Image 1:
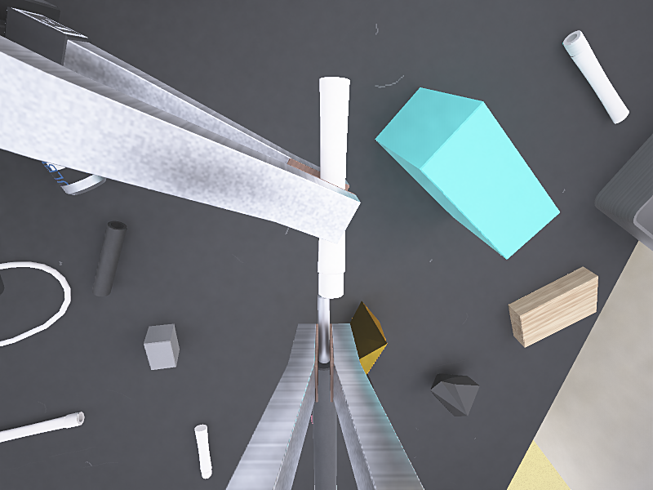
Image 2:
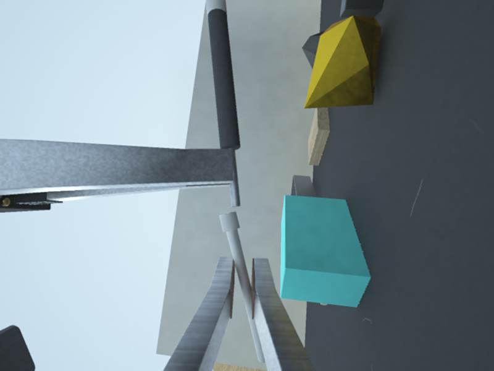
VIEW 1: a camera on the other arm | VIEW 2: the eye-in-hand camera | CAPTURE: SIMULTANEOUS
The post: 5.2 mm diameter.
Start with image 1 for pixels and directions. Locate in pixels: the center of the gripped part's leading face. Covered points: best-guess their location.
(330, 294)
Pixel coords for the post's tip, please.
(323, 294)
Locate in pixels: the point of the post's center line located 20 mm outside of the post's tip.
(323, 251)
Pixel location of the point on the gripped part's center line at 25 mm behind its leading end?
(331, 234)
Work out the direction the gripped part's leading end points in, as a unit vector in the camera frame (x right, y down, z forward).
[-0.01, 0.98, 0.19]
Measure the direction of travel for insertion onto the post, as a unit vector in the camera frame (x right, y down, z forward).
[0.01, 0.94, 0.34]
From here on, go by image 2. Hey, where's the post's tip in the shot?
(236, 206)
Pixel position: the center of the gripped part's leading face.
(227, 213)
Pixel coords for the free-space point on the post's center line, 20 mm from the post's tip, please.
(239, 242)
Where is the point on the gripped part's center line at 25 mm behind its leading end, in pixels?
(238, 255)
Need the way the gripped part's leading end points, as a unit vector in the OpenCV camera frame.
[-0.25, -0.97, 0.07]
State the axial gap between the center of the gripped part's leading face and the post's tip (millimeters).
3.1 mm
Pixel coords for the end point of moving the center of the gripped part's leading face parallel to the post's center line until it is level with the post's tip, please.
(226, 208)
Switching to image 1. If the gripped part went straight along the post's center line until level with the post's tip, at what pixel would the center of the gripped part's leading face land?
(330, 300)
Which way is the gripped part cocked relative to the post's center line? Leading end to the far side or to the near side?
Near side
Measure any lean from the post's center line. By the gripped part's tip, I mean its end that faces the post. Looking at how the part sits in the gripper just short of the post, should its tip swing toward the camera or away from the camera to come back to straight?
Its tip should swing 9° away from the camera.
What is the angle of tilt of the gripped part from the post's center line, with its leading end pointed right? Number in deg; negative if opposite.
-1
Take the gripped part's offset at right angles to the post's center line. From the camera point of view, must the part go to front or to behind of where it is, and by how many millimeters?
To behind, 5.2 mm
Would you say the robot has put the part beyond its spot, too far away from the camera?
No
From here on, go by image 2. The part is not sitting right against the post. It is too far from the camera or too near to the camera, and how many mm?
Too far from the camera, by 2.7 mm.
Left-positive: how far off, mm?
5.4 mm
